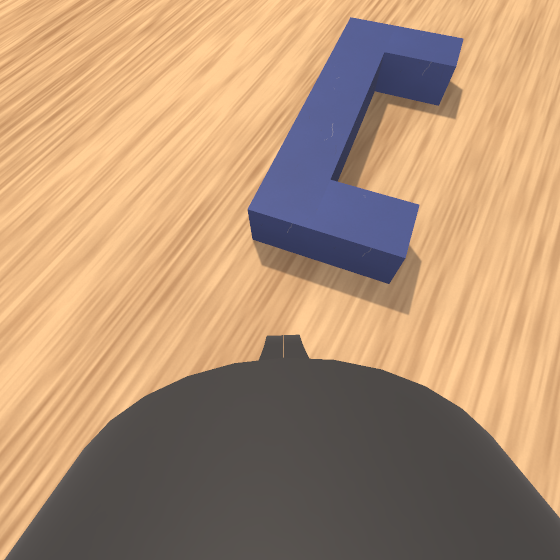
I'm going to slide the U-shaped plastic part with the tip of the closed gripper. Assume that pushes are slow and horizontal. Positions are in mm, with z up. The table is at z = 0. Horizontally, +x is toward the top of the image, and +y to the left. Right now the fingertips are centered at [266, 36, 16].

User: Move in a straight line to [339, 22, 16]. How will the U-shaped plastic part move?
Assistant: It slides along with almost no turn.
